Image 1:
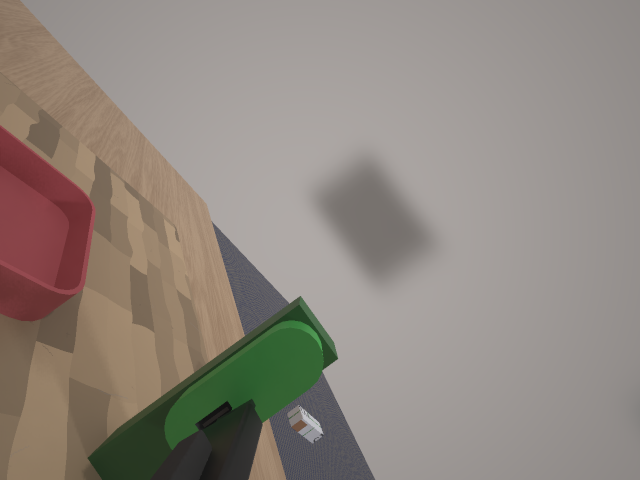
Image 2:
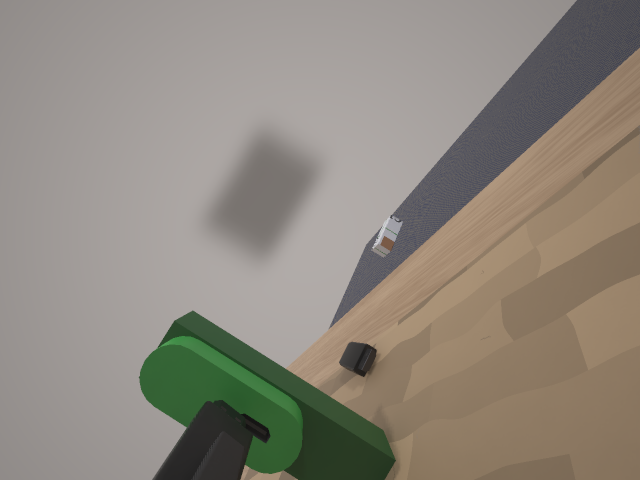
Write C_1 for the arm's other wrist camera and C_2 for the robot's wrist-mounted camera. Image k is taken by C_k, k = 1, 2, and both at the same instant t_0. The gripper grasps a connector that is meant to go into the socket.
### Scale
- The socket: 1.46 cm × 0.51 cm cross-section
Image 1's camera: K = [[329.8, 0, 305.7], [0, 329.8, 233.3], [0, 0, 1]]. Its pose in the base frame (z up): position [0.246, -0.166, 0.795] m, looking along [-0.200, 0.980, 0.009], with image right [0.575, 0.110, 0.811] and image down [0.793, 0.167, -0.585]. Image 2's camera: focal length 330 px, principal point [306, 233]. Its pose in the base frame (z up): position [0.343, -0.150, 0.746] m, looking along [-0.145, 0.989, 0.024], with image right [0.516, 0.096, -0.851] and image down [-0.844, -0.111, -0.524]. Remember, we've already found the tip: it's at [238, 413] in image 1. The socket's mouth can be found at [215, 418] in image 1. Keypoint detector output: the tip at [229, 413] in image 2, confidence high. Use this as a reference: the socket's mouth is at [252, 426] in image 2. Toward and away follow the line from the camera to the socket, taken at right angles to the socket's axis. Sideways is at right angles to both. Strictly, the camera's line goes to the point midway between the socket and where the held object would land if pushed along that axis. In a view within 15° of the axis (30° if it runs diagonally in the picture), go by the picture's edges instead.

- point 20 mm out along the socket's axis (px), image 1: [196, 453]
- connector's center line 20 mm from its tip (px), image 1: [223, 449]
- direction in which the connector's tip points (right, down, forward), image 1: [0.01, 0.03, 1.00]
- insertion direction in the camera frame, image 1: [0.01, 0.03, 1.00]
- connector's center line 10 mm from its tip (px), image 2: [222, 429]
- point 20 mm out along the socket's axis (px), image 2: [241, 462]
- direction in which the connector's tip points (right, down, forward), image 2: [0.01, 0.03, 1.00]
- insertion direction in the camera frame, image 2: [0.00, 0.04, 1.00]
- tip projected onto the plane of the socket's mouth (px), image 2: [232, 406]
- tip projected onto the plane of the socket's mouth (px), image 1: [240, 407]

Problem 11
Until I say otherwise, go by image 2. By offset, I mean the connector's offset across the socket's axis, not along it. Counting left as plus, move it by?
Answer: -9.4 mm

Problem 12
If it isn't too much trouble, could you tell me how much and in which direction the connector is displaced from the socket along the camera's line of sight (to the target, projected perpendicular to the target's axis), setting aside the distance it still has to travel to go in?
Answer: 4.1 mm toward the camera
